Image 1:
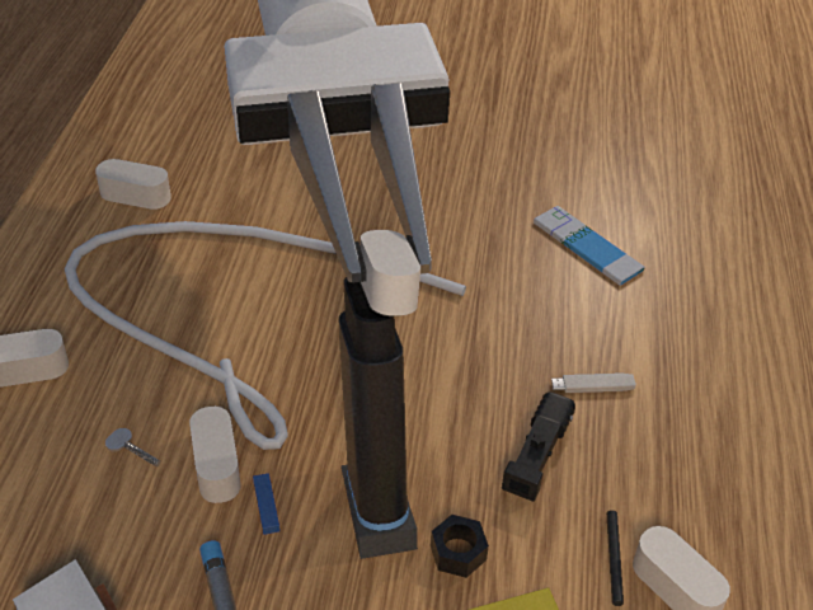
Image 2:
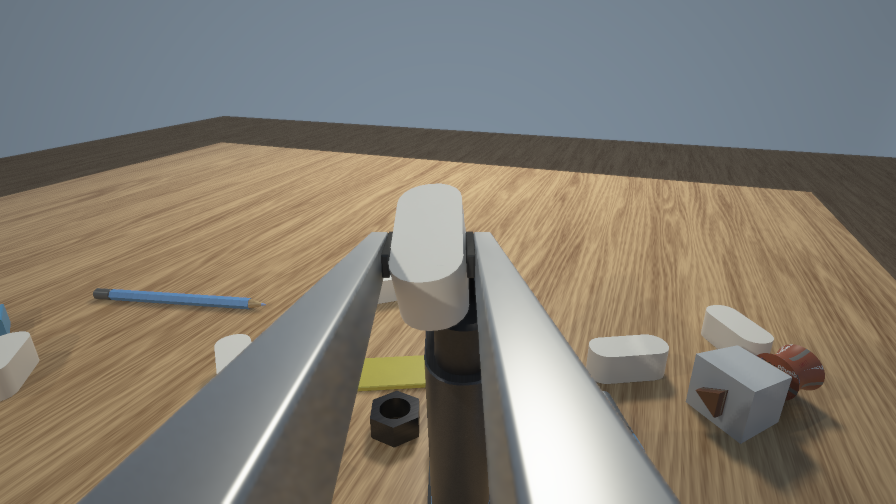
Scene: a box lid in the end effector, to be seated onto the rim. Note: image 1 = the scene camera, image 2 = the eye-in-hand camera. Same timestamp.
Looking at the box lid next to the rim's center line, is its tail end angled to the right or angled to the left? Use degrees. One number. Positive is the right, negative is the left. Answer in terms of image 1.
6

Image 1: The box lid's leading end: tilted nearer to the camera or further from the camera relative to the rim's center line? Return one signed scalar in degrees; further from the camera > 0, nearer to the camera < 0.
-3

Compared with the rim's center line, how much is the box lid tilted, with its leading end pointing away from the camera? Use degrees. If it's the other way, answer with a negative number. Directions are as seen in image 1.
-3

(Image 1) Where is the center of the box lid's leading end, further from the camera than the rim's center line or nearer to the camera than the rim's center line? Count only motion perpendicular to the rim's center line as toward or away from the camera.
further

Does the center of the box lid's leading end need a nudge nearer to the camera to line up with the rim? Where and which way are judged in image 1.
yes

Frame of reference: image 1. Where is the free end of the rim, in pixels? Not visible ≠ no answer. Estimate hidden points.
(368, 296)

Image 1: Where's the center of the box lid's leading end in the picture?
(387, 290)

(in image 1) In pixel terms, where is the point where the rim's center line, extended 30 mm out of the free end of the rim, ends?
(365, 238)

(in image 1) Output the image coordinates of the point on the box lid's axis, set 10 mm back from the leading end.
(388, 271)

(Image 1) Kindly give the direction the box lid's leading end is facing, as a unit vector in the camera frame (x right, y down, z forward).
[-0.07, 0.89, 0.46]

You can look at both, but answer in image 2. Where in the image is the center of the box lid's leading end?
(435, 274)

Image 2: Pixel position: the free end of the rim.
(462, 280)

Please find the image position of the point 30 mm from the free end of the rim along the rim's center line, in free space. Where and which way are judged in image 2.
(463, 204)

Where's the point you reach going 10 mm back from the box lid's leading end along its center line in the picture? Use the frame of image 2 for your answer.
(431, 251)

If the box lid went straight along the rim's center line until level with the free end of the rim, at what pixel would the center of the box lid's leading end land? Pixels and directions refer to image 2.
(436, 279)

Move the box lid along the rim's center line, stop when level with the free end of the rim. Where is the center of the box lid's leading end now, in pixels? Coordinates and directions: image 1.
(387, 294)

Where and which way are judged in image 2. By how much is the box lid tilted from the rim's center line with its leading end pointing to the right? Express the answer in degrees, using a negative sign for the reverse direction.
6

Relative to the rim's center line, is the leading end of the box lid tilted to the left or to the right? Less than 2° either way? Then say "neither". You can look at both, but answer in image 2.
right
